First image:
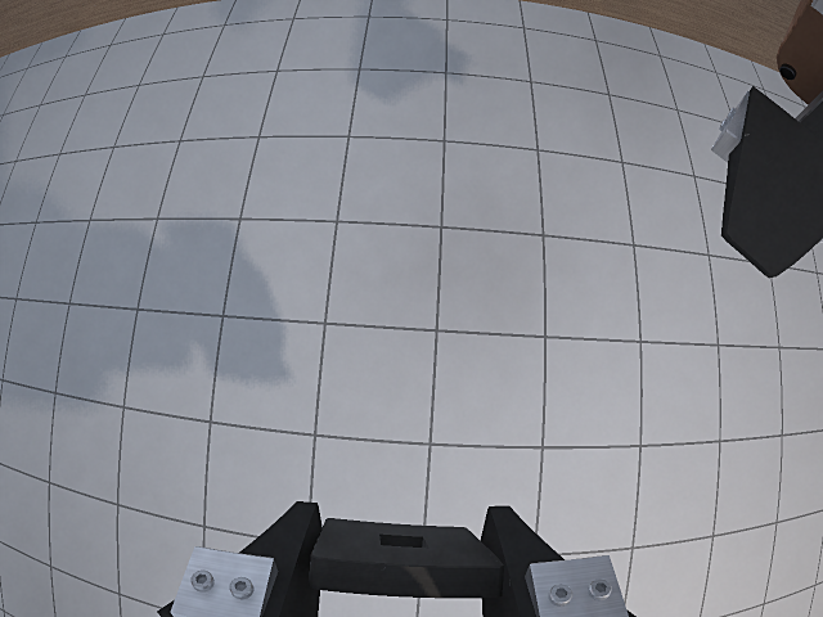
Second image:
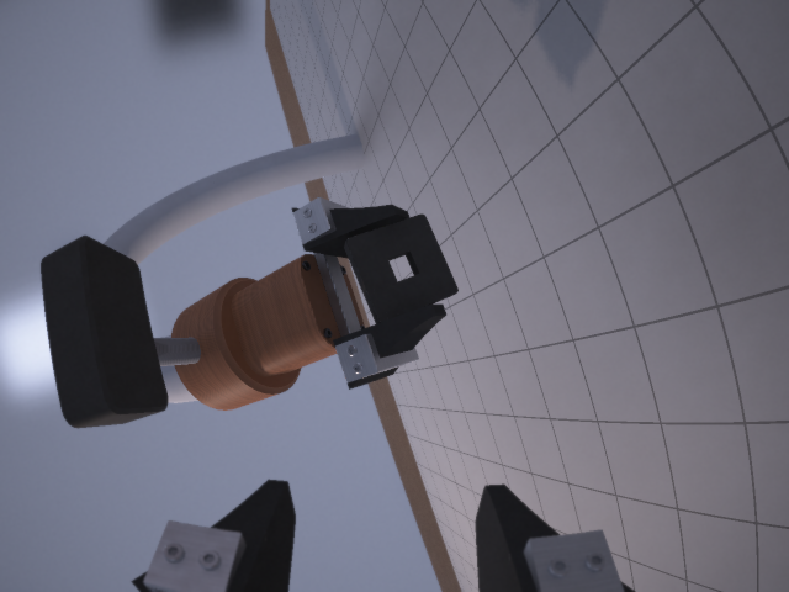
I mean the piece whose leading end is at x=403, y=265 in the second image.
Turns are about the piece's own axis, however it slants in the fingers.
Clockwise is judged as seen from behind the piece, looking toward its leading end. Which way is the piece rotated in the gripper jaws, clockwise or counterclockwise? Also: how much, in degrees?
5° clockwise
